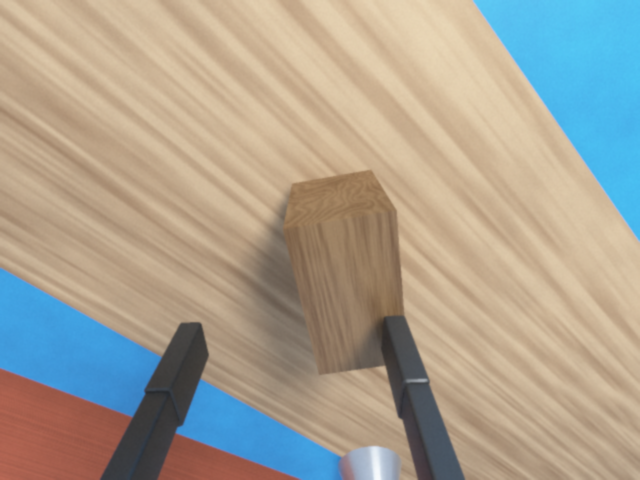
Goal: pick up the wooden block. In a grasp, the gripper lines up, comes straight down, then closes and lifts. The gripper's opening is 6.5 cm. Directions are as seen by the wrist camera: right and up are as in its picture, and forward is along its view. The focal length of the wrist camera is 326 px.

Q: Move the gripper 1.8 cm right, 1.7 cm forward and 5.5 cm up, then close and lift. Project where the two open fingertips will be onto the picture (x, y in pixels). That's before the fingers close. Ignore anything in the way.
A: (262, 196) and (417, 191)

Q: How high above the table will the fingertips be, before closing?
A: 1.3 cm

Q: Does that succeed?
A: Yes

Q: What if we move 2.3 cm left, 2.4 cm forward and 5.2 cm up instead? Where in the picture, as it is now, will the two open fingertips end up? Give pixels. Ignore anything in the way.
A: (172, 206) and (318, 201)

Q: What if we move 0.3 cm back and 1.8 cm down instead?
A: (203, 391) and (383, 385)

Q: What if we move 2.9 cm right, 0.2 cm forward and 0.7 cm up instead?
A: (284, 319) and (457, 314)

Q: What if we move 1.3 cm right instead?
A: (242, 339) and (418, 333)
